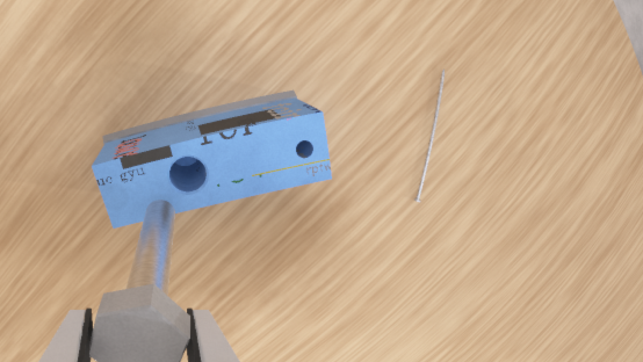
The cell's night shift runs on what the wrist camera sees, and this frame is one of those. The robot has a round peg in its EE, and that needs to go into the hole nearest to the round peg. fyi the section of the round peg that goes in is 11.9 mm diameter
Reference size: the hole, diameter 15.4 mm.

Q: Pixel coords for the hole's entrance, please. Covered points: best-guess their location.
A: (187, 175)

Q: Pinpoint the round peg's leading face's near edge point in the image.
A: (160, 199)

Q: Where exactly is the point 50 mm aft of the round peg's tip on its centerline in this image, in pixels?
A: (149, 276)

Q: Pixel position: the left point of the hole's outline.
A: (169, 175)

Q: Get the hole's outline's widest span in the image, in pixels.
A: 37 px

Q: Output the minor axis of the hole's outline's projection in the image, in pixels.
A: 35 px

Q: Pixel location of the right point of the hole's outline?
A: (206, 174)

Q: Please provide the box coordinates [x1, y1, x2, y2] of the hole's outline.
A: [169, 157, 206, 192]

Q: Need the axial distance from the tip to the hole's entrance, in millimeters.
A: 10.4 mm

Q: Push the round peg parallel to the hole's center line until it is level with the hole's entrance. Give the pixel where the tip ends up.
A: (161, 204)

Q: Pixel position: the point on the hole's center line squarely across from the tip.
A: (189, 183)

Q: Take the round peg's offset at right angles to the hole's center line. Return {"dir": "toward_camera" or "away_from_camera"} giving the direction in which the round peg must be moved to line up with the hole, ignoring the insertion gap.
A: {"dir": "toward_camera"}

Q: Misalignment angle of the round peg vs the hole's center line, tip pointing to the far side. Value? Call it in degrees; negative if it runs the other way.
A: 1

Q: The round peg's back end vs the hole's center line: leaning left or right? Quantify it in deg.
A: Left, 2 degrees

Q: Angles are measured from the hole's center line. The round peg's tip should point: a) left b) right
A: a
